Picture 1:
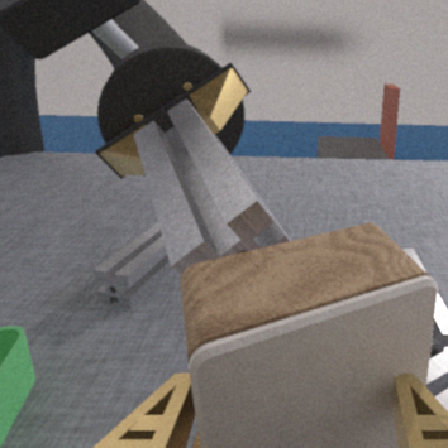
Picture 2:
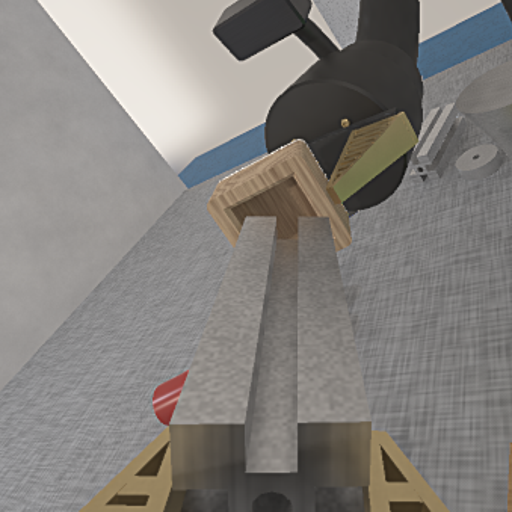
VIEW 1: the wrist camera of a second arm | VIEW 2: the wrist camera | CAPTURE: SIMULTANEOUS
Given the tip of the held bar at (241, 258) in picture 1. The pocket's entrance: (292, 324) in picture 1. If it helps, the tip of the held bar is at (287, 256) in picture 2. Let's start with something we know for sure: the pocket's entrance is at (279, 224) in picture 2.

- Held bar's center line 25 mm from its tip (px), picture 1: (219, 215)
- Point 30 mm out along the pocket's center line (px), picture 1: (262, 256)
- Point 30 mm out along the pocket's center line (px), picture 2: (273, 262)
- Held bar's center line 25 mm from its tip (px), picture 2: (285, 287)
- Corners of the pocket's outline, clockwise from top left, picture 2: (229, 211), (293, 178), (329, 236), (267, 266)
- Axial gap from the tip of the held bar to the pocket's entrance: 31 mm
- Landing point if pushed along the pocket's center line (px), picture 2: (292, 217)
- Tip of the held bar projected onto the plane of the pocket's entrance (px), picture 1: (267, 330)

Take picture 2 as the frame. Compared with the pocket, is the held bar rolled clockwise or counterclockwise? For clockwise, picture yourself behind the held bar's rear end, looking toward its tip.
Clockwise

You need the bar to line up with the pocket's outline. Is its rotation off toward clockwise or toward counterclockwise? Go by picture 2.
It's off toward clockwise.

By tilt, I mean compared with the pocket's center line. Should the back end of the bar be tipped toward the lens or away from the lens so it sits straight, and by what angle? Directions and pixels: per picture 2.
Away from the lens, 10°

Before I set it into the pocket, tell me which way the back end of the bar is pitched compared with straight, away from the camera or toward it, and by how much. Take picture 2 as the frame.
Toward the camera by 10°

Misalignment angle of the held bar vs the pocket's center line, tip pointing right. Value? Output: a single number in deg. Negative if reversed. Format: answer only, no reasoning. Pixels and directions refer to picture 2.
-1

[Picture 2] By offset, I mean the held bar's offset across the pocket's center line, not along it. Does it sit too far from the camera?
No.
